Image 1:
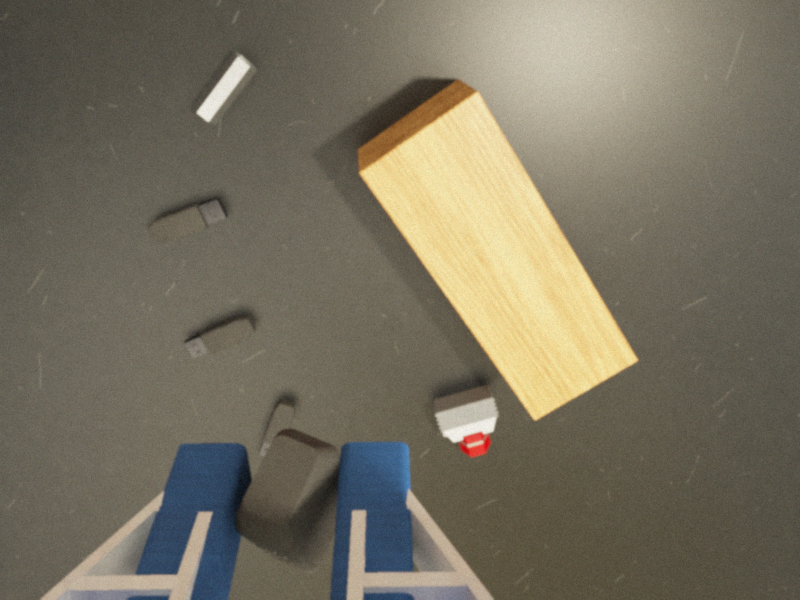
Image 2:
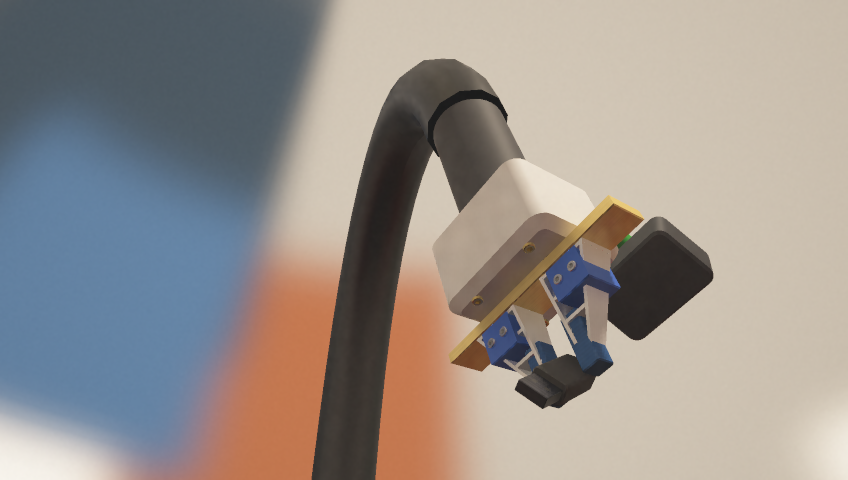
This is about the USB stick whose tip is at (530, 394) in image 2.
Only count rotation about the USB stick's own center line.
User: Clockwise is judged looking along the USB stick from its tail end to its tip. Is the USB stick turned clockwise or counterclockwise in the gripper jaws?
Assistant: Clockwise
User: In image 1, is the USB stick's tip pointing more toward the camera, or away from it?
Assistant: Away
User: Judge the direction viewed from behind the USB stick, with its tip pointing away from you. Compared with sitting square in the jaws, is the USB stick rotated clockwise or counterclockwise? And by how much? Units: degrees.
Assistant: 23° clockwise
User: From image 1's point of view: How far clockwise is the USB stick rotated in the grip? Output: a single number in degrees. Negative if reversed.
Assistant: 23
